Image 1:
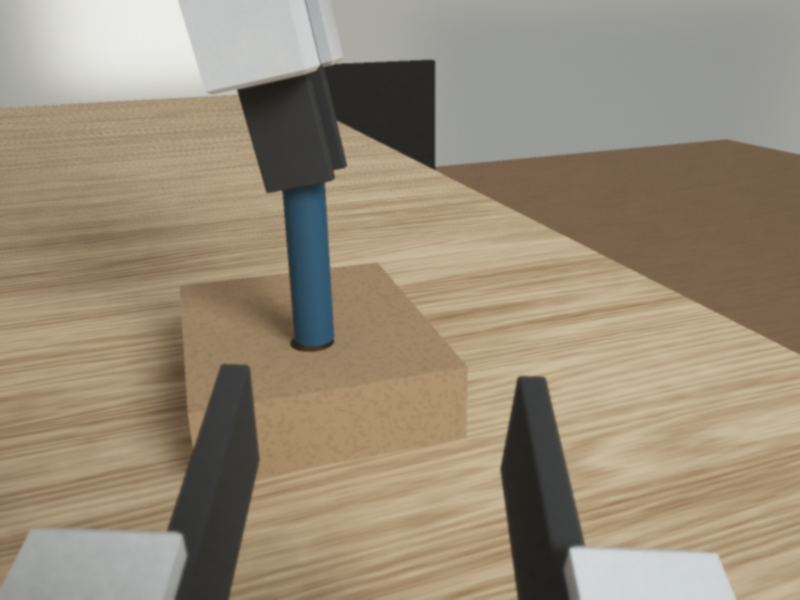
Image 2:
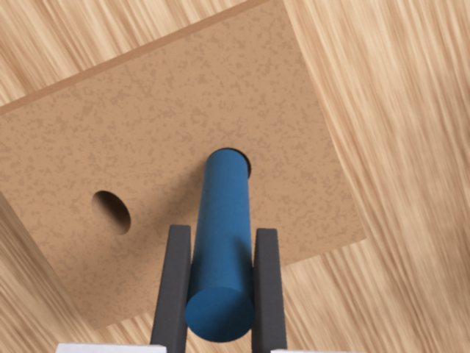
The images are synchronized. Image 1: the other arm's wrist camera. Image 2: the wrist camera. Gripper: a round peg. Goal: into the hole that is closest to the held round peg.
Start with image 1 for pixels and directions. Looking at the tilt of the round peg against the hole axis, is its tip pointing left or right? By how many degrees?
0 degrees
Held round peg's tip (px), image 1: (314, 337)
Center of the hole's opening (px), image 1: (312, 342)
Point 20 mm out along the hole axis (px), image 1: (307, 278)
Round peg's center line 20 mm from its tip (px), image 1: (309, 272)
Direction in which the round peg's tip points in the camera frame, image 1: [0.02, 0.92, 0.38]
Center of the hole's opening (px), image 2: (227, 169)
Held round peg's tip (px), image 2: (226, 169)
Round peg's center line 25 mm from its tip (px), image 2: (224, 213)
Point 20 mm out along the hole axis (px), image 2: (226, 203)
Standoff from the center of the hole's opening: 1.3 mm
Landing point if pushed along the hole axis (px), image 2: (226, 167)
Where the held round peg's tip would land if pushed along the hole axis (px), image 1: (314, 341)
